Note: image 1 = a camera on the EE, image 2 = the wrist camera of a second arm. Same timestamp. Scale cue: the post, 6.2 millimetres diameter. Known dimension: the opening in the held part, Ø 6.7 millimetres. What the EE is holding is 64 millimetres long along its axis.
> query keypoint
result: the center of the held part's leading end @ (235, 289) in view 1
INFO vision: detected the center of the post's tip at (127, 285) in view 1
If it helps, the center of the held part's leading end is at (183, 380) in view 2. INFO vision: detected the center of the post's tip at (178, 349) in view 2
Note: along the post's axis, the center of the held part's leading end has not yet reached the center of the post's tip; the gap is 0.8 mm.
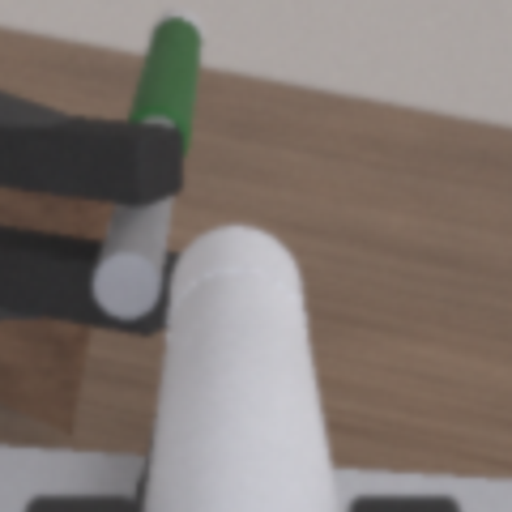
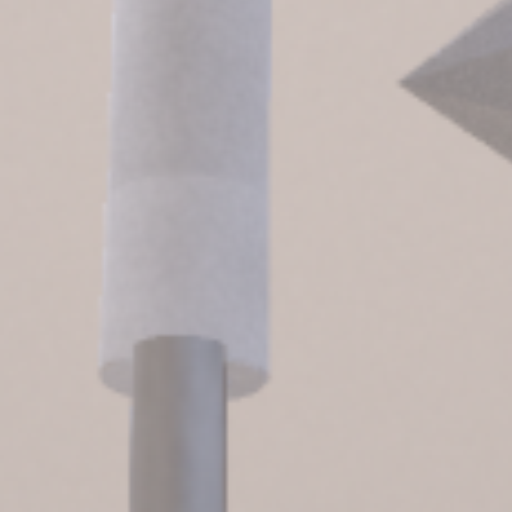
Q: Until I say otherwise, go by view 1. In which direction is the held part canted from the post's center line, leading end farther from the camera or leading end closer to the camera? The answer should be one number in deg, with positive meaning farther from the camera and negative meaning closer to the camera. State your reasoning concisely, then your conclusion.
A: Leading end at (235, 289)
30 mm back along its center line: (238, 411)
If it were straight, that would be at (235, 403)
The difference has a component of 7.9 px farther from the camera
At about 12.64 px/mm, that's 7.9 / 12.64 = 0.6 mm
Its rear end leans asin(0.6 / 30) = 1° that way, so its leading end points closer to the camera
Answer: -1
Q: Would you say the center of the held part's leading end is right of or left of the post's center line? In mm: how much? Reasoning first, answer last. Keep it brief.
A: Leading end at (235, 289), post at (127, 285)
Gap along the axis ≈ 0.8 mm
Pushed straight on, it lands at (235, 286)
Its miss has a component of 108.4 px right
Scale that way ≈ 10.54 px/mm
Offset = 108.4 / 10.54 = 10.3 mm
Answer: 10.3 mm right
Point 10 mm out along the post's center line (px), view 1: (120, 318)
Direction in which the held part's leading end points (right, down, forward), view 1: [0.01, -0.06, 1.00]
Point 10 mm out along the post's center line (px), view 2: (178, 205)
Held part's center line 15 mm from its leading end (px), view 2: (188, 182)
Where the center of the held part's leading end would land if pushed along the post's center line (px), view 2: (183, 392)
